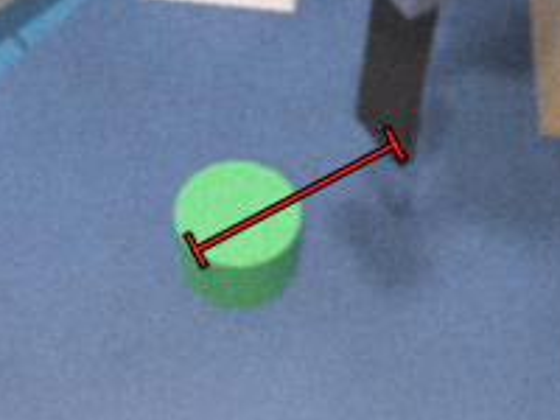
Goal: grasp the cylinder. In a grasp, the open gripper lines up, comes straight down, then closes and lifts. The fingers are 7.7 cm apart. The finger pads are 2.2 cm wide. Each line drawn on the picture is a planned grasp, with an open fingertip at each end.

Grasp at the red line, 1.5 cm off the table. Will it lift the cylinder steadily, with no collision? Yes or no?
No
